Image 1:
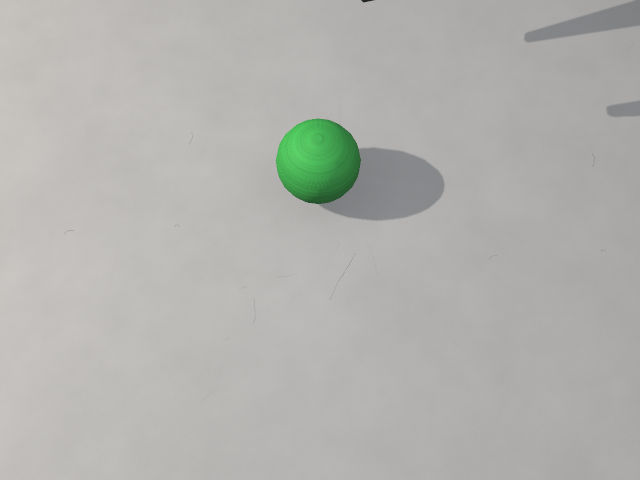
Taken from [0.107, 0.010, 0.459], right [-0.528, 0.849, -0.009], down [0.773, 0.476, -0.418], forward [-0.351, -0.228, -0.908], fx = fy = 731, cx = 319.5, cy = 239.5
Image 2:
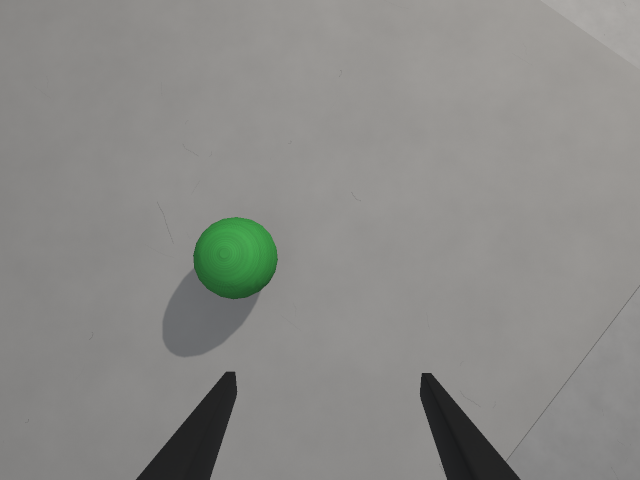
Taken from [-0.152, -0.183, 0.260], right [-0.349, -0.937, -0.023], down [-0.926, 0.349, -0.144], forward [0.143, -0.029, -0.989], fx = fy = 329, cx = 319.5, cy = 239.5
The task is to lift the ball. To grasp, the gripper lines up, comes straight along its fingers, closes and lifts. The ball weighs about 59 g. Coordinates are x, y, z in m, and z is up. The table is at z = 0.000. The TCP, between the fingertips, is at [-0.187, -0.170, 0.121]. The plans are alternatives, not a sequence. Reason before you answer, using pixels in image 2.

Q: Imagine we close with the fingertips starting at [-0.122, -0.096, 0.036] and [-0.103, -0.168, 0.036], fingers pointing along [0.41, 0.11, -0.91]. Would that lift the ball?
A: Open fingertips: [191, 291] and [281, 229]
Their height above the table: 0.036 m
Way in: clear.
The fingers overlap it by 0.021 m from their tips.
Width at the pads: 0.054 m
Once gripped, the pads press on it about 20° from head-on.
Weight: about 59 g
Center of mass: [236, 257]
The pads can hold that.
Answer: Yes.

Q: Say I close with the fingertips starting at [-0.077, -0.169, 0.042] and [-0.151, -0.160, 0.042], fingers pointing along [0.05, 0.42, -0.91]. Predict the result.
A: Open fingertips: [270, 192] and [293, 299]
Their height above the table: 0.042 m
Way in: clear.
Between the pads: nothing. They close 0.006 m short of it.
Answer: The fingers miss it, and close on air.

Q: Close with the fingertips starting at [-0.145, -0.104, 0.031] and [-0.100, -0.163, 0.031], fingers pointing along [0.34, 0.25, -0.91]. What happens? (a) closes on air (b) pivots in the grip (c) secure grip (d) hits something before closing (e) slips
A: Open fingertips: [216, 319] and [275, 229]
Their height above the table: 0.031 m
Way in: clear.
The fingers overlap it by 0.021 m from their tips.
Width at the pads: 0.052 m
Once gripped, the pads press on it about 20° from head-on.
Weight: about 59 g
Center of mass: [236, 257]
The pads can hold that.
Answer: c

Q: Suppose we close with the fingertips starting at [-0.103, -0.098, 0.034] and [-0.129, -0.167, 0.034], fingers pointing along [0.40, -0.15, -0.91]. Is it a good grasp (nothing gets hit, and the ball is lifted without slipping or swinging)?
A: Open fingertips: [187, 264] and [293, 264]
Their height above the table: 0.034 m
Way in: clear.
The fingers overlap it by 0.021 m from their tips.
Width at the pads: 0.054 m
Once gripped, the pads press on it about 15° from head-on.
Weight: about 59 g
Center of mass: [236, 257]
The pads can hold that.
Answer: Yes

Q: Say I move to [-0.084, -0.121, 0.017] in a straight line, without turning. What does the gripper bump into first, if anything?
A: Path of the gripper's tip: [327, 382] to [219, 232]
Height above the table: 0.121 m to 0.017 m
After 0.139 m, a finger hits the ball at [275, 251].
Answer: The ball

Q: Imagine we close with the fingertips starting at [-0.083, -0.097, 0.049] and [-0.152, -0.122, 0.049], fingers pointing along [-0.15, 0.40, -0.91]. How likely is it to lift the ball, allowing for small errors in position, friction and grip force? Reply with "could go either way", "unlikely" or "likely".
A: Open fingertips: [167, 235] and [237, 323]
Their height above the table: 0.049 m
Way in: clear.
The fingers overlap it by 0.008 m from their tips.
They meet a corner or a slope.
That's too steep for friction to hold.
Answer: unlikely
